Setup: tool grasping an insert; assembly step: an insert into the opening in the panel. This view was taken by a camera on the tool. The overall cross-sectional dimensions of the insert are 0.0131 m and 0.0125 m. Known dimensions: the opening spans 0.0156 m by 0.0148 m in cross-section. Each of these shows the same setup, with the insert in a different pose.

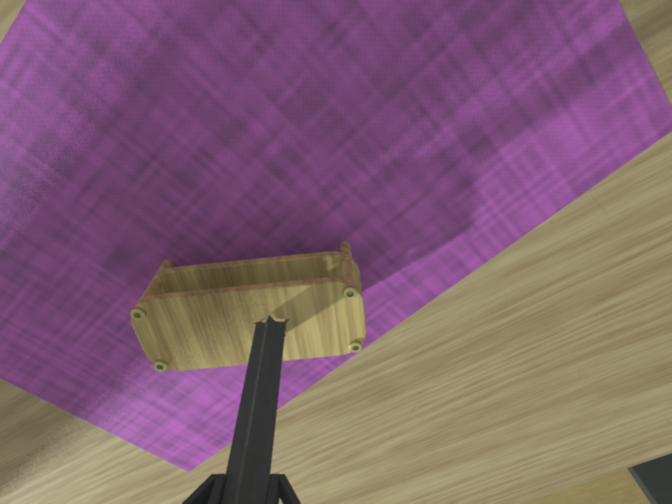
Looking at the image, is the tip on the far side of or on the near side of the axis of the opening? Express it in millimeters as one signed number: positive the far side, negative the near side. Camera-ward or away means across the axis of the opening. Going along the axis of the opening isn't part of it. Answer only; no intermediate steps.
0.0
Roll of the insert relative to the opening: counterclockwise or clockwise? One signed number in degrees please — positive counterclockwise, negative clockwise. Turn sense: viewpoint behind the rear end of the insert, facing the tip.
0
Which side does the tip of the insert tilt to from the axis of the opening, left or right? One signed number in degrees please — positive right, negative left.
0

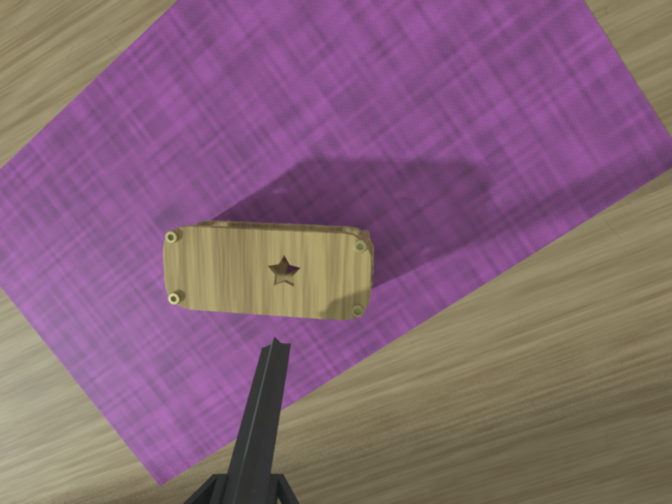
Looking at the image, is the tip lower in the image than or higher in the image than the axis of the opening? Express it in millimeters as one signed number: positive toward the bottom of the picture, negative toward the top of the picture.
+31.6
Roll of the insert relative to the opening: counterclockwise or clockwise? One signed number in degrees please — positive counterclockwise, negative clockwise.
+10
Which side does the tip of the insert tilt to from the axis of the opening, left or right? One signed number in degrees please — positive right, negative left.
-8
